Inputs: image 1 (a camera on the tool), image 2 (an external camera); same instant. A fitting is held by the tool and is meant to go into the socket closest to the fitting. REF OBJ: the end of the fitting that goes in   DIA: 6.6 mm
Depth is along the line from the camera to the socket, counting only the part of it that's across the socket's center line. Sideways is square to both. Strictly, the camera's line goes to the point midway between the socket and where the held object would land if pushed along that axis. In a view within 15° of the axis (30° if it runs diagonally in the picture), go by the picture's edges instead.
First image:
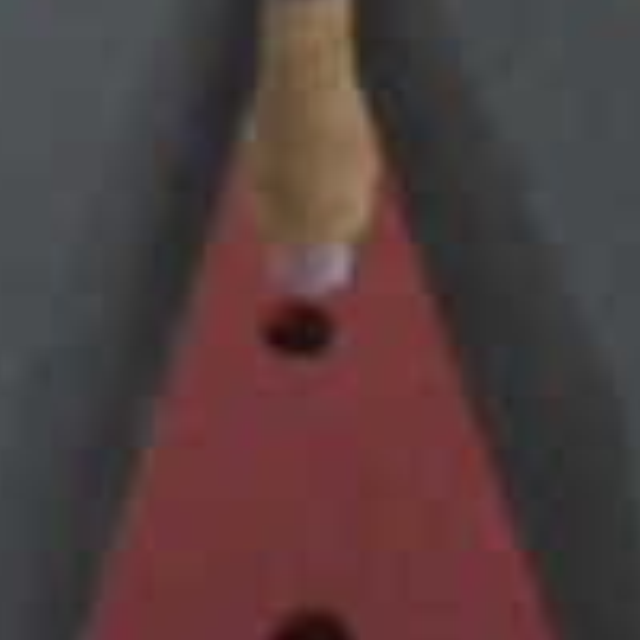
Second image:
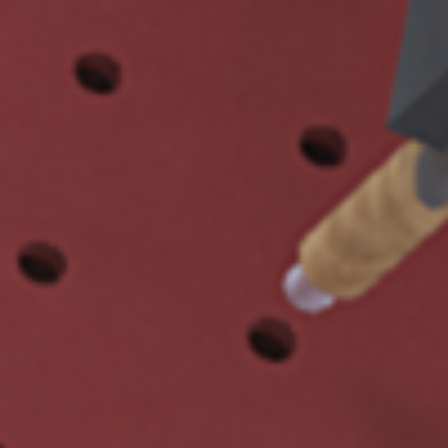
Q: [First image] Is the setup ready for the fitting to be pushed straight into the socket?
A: No. Tilt the fitting's tail end 7 deg right, pivoting on its leading end. Move the fitting 2.0 mm away from the camera. Then push it straight in.
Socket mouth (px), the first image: [298, 328]
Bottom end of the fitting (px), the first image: [309, 266]
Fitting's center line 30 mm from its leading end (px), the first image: [305, 30]
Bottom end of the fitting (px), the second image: [307, 289]
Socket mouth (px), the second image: [273, 339]
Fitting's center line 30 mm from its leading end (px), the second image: [405, 200]
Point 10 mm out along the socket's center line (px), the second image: [295, 308]
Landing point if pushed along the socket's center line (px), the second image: [279, 328]
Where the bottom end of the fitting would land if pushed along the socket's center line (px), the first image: [293, 344]
